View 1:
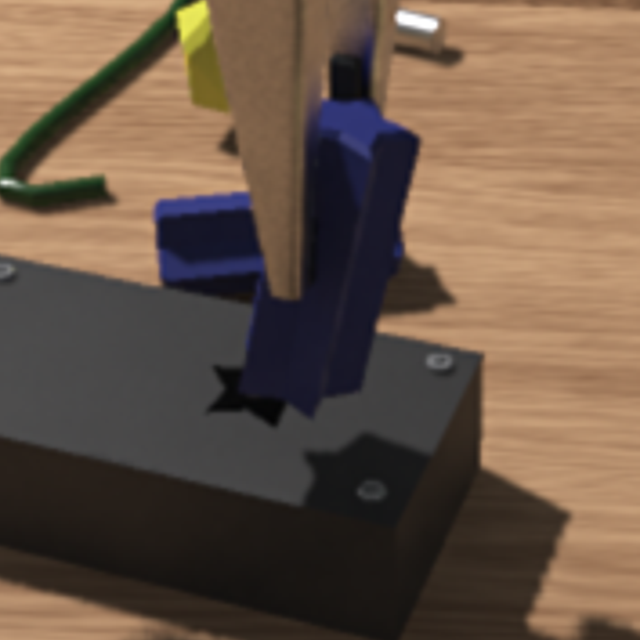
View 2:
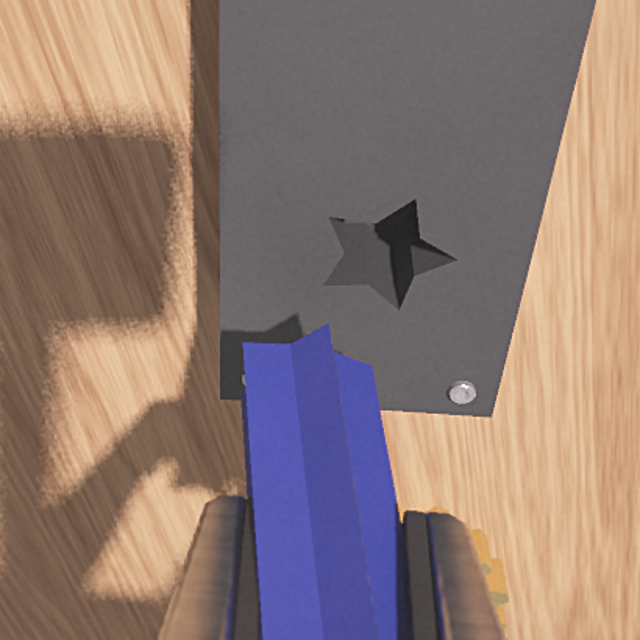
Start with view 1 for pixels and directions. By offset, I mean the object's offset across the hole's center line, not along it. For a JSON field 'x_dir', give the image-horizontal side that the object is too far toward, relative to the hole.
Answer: right

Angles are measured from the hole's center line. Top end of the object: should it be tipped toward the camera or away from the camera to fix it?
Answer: toward

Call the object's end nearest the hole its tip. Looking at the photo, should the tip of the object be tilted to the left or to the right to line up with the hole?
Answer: To the right.

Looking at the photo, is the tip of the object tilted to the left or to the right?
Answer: To the left.

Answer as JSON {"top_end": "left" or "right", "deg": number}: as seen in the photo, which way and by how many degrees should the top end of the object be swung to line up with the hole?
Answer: {"top_end": "left", "deg": 12}

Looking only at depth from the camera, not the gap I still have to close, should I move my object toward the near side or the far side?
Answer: Toward the far side.

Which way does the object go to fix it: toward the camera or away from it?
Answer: Away from the camera, 14.0 mm.

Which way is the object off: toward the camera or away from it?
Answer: Toward the camera, 14.0 mm.
